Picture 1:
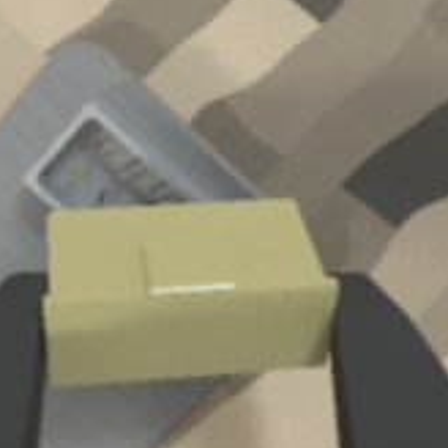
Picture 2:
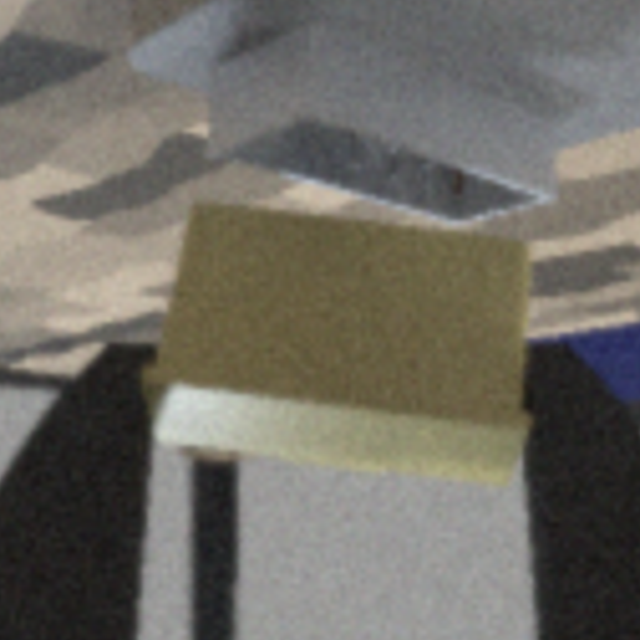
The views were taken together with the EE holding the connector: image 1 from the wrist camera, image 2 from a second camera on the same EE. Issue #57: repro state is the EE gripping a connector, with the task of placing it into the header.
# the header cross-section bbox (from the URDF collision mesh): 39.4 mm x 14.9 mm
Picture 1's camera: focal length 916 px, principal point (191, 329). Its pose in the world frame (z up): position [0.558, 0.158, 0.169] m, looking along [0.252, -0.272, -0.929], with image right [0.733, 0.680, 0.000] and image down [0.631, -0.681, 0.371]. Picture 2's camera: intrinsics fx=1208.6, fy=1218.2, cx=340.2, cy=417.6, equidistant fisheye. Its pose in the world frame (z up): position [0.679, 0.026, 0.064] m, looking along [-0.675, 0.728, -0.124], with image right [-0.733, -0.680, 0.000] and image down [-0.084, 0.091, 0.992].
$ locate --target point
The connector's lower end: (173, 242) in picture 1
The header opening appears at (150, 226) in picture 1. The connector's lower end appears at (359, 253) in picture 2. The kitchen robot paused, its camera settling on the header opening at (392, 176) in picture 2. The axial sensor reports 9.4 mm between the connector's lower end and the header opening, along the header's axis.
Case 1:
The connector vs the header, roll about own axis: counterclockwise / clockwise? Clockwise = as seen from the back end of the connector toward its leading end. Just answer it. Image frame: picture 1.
Counterclockwise
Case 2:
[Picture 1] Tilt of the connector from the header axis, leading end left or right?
Left
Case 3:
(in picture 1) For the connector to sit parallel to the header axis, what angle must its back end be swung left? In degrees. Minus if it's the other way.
+10
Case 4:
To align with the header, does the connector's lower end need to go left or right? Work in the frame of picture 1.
Left
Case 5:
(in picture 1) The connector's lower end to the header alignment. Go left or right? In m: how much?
Left, 0.004 m
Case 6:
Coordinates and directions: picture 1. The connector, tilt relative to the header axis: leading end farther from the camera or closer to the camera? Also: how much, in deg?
Closer, 17 degrees
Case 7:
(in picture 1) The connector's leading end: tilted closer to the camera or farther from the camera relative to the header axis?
Closer
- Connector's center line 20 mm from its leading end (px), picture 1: (189, 321)
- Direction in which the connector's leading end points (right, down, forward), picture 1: [-0.13, -0.64, 0.76]
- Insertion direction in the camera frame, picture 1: [0.00, -0.37, 0.93]
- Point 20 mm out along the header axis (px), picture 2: (394, 342)
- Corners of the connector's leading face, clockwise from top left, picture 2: (190, 198), (533, 240), (515, 306), (200, 267)
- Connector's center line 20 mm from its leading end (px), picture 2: (336, 406)
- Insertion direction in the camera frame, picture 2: [0.00, -0.99, 0.12]
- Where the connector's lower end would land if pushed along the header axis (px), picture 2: (358, 176)
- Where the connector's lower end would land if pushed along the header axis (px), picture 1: (174, 226)
